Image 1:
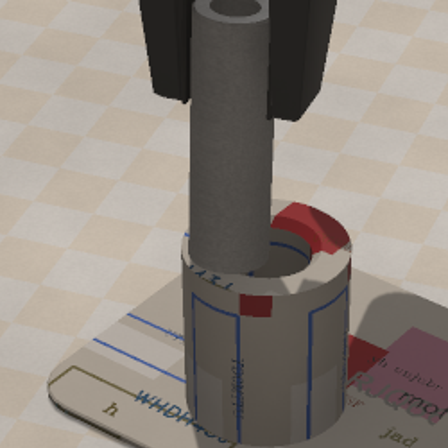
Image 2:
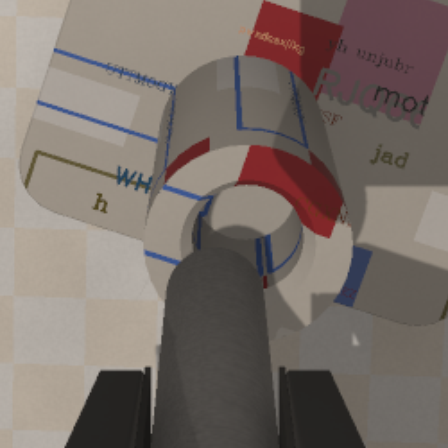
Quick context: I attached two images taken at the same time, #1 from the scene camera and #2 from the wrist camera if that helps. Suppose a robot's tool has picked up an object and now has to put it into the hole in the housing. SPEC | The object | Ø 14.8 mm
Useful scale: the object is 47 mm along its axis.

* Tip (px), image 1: (228, 253)
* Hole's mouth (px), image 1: (266, 246)
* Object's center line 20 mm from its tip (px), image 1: (231, 153)
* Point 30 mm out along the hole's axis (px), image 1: (266, 102)
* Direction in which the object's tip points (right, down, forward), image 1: [-0.06, 0.77, 0.63]
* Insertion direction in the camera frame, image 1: [-0.03, 0.71, 0.70]
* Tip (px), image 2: (215, 296)
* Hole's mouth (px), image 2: (248, 245)
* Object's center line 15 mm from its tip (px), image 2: (215, 360)
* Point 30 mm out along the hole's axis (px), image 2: (256, 398)
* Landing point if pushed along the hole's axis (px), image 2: (215, 288)
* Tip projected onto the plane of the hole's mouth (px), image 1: (228, 261)
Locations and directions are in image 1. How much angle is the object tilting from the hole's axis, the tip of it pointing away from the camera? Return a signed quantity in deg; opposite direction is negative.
-5.0
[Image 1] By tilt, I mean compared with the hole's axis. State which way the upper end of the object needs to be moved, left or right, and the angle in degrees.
Left, 2.0 degrees
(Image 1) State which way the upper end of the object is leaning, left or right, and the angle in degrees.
Right, 2.0 degrees
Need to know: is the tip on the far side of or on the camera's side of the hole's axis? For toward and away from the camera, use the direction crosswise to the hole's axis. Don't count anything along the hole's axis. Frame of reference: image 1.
Camera's side
